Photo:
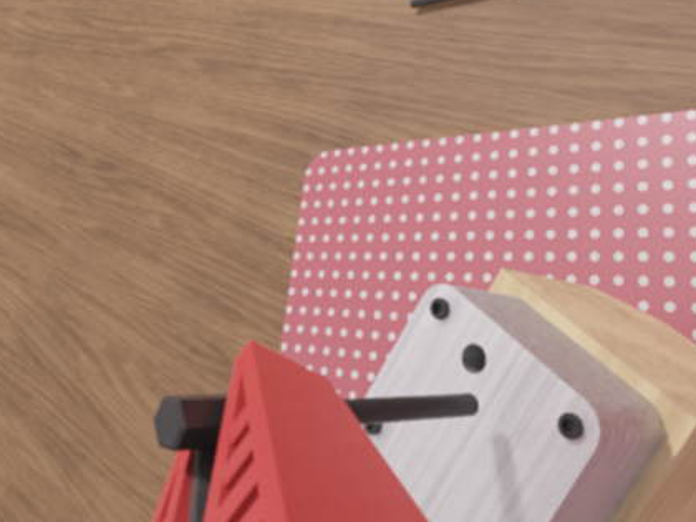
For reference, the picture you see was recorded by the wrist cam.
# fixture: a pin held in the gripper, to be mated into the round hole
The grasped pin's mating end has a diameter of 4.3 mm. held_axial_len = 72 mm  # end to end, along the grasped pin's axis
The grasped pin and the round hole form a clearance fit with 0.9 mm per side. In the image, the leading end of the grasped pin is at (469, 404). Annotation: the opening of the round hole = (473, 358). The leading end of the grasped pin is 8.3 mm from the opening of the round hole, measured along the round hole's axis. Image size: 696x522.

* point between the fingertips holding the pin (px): (255, 407)
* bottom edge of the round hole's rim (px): (474, 374)
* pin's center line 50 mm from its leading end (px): (280, 416)
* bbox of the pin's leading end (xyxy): [460, 392, 479, 416]
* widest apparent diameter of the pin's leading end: 24 px
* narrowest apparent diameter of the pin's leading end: 18 px
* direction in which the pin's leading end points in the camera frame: [0.75, 0.20, 0.63]
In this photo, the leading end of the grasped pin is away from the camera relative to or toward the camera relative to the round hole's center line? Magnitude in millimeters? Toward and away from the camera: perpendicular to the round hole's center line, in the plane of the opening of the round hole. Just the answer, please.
toward, 4 mm
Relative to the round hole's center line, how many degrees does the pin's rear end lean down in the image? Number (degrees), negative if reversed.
+3
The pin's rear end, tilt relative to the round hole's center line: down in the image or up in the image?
down
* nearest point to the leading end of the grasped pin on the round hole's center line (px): (450, 356)
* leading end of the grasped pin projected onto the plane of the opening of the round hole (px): (493, 405)
